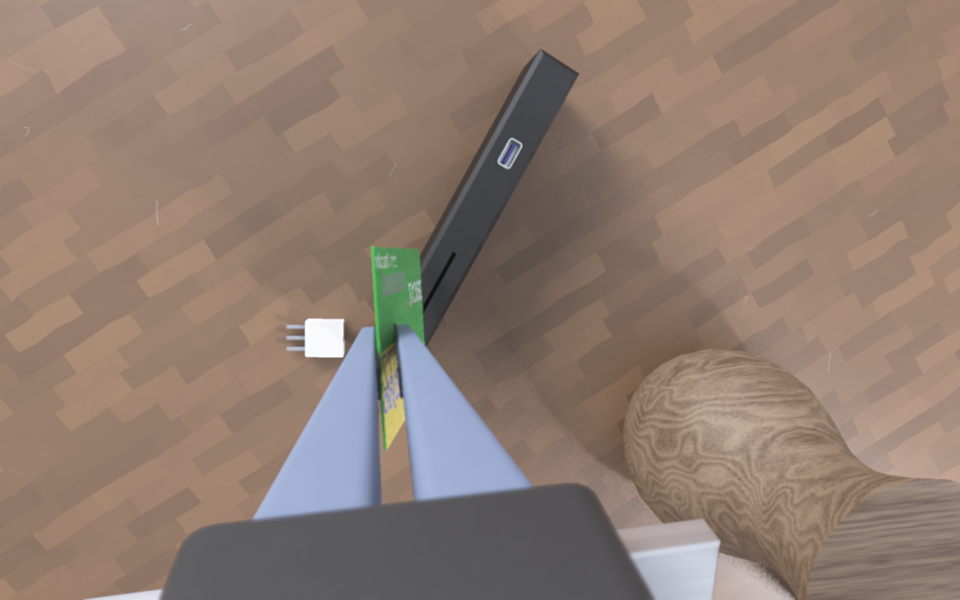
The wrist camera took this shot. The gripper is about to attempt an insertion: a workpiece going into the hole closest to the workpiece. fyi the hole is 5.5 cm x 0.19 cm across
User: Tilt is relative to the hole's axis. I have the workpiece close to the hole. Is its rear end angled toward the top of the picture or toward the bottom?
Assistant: Top
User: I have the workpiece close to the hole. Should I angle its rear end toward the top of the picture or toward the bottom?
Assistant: Bottom
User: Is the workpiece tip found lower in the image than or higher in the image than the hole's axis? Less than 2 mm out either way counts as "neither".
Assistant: neither
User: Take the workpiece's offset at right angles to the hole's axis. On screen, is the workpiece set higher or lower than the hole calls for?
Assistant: lower
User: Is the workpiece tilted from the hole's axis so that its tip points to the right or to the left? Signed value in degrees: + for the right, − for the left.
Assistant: 10
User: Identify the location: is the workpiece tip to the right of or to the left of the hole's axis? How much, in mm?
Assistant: 0.4 mm left
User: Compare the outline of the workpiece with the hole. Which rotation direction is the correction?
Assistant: Clockwise
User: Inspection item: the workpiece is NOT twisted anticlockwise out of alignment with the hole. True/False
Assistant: False
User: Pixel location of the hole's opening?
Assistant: x=422, y=311
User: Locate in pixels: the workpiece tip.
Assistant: x=421, y=316
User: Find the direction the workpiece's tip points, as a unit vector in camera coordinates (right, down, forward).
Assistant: [0.04, -0.07, 1.00]
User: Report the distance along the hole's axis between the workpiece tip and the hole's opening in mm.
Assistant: Unclear from nearly end-on: about 0 to 22 mm. A look from the side would settle it.
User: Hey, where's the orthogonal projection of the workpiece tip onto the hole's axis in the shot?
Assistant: x=422, y=314
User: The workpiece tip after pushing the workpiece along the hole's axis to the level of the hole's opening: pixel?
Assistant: x=421, y=313
